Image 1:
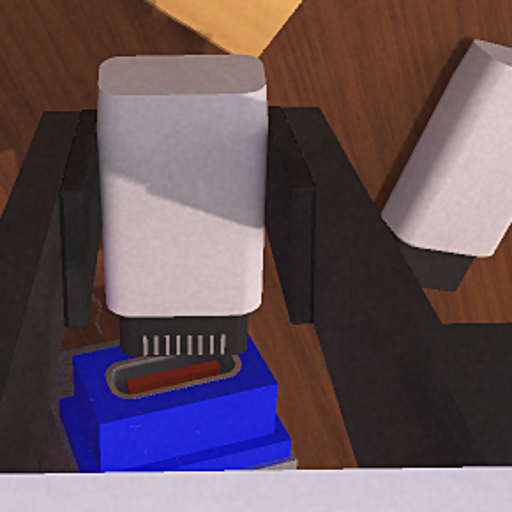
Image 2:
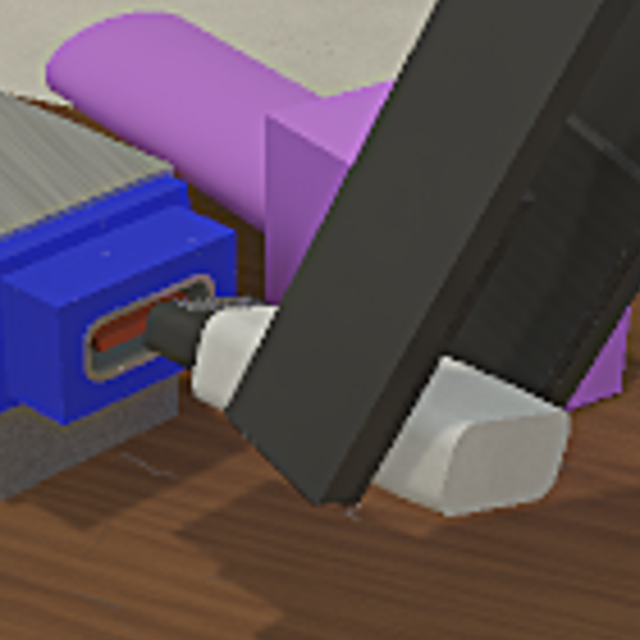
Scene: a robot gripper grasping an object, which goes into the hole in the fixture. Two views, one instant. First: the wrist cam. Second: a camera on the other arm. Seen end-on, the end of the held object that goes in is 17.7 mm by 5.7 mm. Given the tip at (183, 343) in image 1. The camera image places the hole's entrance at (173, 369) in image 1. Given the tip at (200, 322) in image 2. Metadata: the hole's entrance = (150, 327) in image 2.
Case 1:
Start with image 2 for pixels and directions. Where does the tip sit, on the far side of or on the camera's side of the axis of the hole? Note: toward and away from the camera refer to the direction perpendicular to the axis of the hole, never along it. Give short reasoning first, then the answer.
Image 2: tip at (200, 322), hole at (150, 327)
Image 1: tip at (183, 343), hole at (173, 369)
Let g be the gap along the axis, d the offset away from image 2's camera, and s the offset downward in image 2
s ≈ -2.9 mm
In image 2 it looks 4.6 mm out along the axis: 0.75 g + 0.66 d + 0.01 s = 4.6
In image 1 it looks 1.3 mm across the axis (right is positive): -0.95 d + 0.32 s = 1.3
Solving: g = 8.2 mm, d = -2.3 mm
=> Camera's side
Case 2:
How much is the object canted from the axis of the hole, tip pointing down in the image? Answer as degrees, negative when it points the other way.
1
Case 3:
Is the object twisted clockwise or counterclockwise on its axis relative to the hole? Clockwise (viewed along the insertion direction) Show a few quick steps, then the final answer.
Across its tip, its midline runs from (194, 346) to (205, 297)
Matched to the hole, that would run from (200, 345) to (199, 299)
So it's rolled about 18° clockwise
=> Clockwise
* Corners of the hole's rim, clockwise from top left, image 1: (107, 368), (224, 343), (239, 370), (120, 397)
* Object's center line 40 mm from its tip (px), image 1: (181, 95)
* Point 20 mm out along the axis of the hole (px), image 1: (175, 260)
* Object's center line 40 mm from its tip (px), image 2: (483, 452)
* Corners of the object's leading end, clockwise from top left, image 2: (149, 300), (258, 294), (247, 342), (138, 351)
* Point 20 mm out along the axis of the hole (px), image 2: (275, 390)
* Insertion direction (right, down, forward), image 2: [-0.68, -0.43, 0.59]
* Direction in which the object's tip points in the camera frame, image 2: [-0.70, -0.41, 0.58]
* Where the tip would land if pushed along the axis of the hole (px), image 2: (149, 297)
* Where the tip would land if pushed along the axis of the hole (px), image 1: (182, 386)
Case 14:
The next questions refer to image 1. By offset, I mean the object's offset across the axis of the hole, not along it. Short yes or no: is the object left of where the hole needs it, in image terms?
No
